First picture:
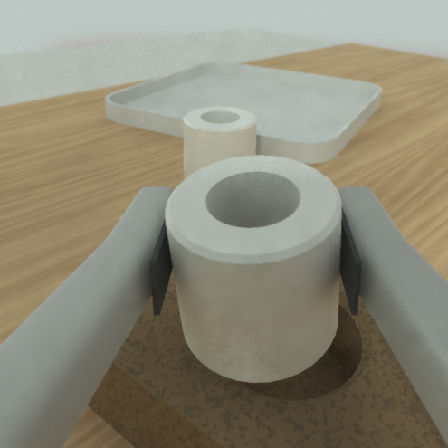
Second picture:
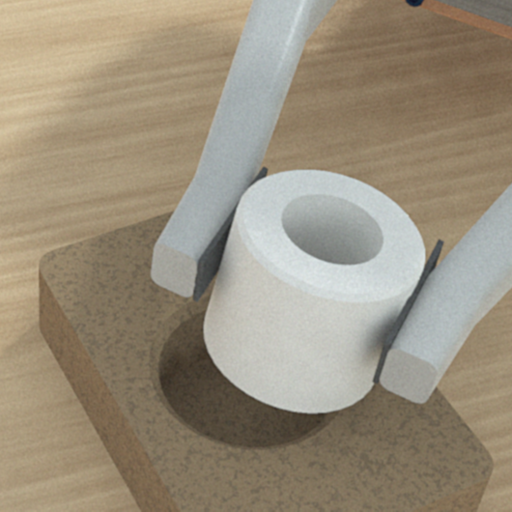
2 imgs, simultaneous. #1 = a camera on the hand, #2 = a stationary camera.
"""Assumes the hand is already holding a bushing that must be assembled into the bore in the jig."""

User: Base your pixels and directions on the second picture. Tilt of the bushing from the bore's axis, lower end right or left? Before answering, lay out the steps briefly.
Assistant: Lower end at [291, 342]
30 mm back along its center line: [331, 230]
If it were straight, that would be at [311, 236]
The difference has a component of 18.9 px right
At about 5.59 px/mm, that's 18.9 / 5.59 = 3.4 mm
Its upper end leans asin(3.4 / 30) = 7° that way, so its lower end points left
Answer: Left
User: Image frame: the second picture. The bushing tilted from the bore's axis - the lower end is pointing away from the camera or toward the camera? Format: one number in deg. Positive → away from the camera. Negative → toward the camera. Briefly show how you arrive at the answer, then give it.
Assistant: If it were straight, the bushing would be seen about 40° from end-on
It's seen about 46° from end-on
Its upper end leans 46 - 40 = 6° away from the camera, so its lower end points toward the camera
Answer: -6
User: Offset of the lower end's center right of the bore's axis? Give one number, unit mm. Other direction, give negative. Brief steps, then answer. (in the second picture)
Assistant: Lower end at [291, 342], bore at [248, 366]
Gap along the axis ≈ 7.8 mm
Pushed straight in, it lands at [286, 367]
Its miss has a component of 38.0 px right
Scale that way ≈ 5.06 px/mm
Offset = 38.0 / 5.06 = 7.5 mm
Answer: 7.5
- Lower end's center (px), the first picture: [259, 309]
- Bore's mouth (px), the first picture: [286, 326]
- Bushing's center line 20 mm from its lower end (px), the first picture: [255, 239]
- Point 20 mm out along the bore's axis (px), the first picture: [291, 254]
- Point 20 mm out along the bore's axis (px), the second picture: [258, 300]
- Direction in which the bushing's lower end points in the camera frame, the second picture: [-0.15, 0.76, 0.63]
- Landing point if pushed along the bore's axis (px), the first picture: [258, 337]
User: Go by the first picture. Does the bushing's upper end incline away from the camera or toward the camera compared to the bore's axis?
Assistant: Toward
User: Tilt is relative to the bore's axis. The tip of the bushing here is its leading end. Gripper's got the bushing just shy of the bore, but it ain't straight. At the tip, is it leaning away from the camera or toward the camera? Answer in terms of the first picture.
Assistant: Away
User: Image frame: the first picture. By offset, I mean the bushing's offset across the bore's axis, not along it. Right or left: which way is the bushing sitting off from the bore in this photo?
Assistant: left
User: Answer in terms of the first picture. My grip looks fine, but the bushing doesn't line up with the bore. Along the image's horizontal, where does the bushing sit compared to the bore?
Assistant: To the left of it.
